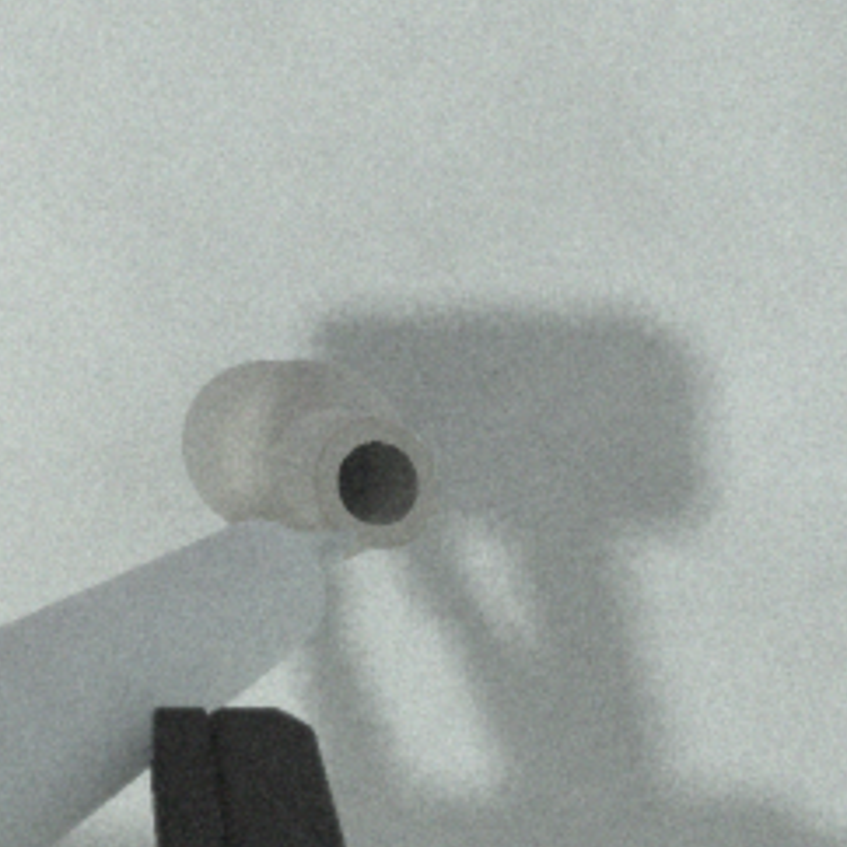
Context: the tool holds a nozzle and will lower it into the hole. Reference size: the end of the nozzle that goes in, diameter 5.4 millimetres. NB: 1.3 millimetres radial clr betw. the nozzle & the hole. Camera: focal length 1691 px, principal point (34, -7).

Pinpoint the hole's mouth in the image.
(377, 483)
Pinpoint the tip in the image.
(348, 534)
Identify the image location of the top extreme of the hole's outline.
(376, 441)
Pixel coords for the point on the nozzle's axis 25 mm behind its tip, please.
(268, 583)
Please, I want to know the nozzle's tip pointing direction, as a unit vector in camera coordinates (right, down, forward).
[0.37, 0.17, 0.91]
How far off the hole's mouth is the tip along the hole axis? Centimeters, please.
Hard to tell from nearly end-on: roughly 3.00 to 4.90 cm. A side view would settle it.
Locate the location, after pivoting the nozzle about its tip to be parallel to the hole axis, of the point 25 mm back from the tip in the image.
(422, 573)
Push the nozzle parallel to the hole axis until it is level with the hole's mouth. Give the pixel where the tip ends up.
(271, 493)
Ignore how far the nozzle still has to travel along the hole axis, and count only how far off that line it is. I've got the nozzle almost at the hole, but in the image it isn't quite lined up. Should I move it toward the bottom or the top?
top
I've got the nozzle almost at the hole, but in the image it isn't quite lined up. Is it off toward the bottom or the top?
bottom
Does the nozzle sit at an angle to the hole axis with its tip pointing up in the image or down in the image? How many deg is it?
2° up
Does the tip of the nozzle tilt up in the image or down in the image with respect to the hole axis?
Up
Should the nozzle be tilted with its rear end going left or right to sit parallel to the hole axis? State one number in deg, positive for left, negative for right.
-21
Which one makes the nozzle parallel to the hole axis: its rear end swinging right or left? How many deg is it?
21° right
